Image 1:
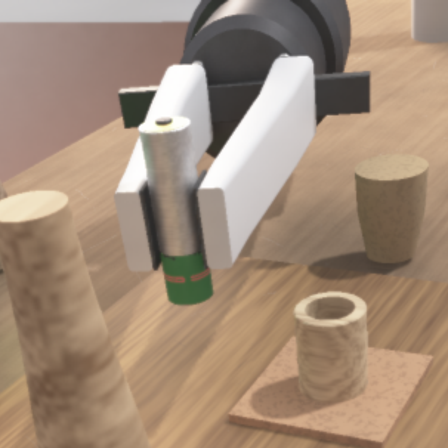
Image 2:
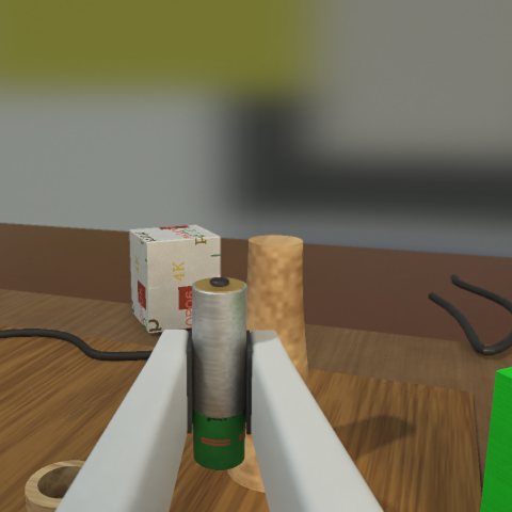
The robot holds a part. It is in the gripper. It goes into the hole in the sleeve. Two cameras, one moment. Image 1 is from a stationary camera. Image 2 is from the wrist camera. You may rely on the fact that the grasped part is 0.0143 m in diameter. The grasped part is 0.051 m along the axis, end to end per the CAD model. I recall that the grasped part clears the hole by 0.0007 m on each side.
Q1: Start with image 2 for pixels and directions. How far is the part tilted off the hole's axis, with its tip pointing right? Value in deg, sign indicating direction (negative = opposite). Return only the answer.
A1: 0

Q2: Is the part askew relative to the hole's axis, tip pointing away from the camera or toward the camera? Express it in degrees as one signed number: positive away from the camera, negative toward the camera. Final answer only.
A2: 1

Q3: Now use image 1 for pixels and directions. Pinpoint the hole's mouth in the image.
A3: (329, 308)

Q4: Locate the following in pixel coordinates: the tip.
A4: (190, 296)

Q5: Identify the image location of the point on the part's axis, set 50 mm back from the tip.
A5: (164, 123)

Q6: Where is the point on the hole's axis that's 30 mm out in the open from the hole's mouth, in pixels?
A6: (325, 211)

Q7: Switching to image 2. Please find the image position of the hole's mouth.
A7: (66, 481)

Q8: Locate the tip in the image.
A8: (219, 456)

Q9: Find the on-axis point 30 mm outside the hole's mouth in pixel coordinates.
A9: (59, 381)

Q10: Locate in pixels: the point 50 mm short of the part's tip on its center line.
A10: (219, 284)

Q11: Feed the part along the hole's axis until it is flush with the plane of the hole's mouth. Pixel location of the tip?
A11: (219, 477)

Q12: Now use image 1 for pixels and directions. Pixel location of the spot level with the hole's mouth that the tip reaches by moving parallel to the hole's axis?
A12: (193, 315)

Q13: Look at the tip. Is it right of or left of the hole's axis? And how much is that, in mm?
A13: Left, 42 mm
